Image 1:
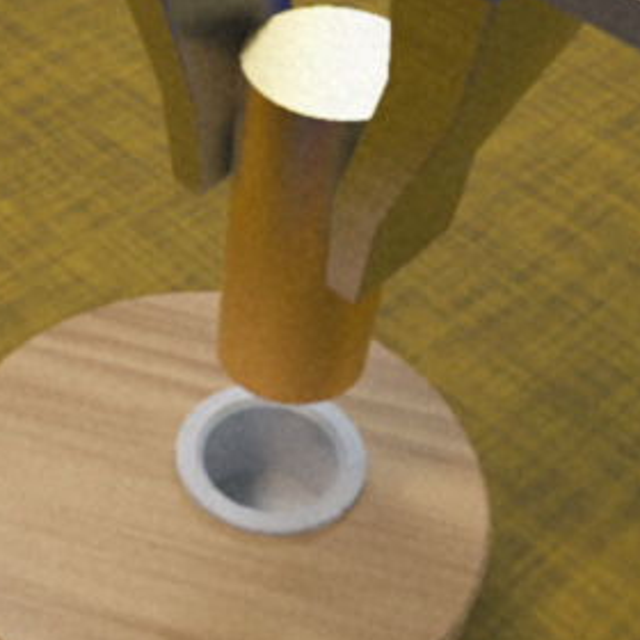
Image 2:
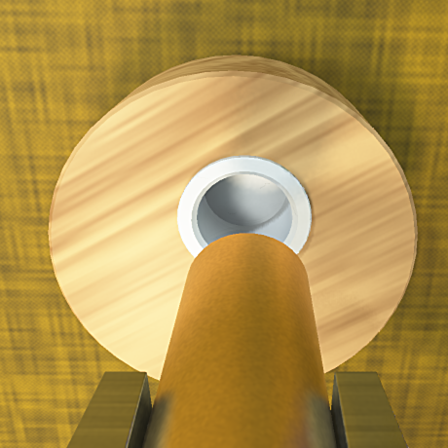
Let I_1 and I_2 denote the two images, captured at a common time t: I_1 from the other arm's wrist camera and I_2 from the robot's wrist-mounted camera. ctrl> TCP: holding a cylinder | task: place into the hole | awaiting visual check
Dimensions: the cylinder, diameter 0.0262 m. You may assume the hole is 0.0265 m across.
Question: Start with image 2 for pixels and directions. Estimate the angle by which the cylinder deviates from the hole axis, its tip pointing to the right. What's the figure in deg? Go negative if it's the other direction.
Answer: 1

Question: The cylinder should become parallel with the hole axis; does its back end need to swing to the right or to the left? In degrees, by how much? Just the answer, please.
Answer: 1° right

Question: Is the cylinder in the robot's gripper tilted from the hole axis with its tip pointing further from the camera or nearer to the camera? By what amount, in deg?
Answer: 1° further

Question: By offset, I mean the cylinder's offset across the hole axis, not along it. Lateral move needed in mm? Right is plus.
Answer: -1.0 mm
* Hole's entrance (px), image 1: [271, 453]
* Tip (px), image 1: [291, 349]
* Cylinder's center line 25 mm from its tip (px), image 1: [308, 235]
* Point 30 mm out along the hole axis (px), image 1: [289, 343]
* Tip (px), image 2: [247, 287]
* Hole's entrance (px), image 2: [244, 221]
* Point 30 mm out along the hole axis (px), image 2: [242, 287]
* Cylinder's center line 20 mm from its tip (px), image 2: [244, 356]
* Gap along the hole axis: 29.6 mm
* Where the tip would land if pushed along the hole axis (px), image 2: [248, 222]
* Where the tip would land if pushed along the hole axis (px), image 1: [273, 457]

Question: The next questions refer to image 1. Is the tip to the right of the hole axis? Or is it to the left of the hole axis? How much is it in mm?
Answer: 0.6 mm right

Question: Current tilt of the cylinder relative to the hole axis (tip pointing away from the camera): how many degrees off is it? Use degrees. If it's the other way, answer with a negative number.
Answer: -1

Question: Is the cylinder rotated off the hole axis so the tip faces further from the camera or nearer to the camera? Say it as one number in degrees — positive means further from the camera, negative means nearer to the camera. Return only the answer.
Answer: -1
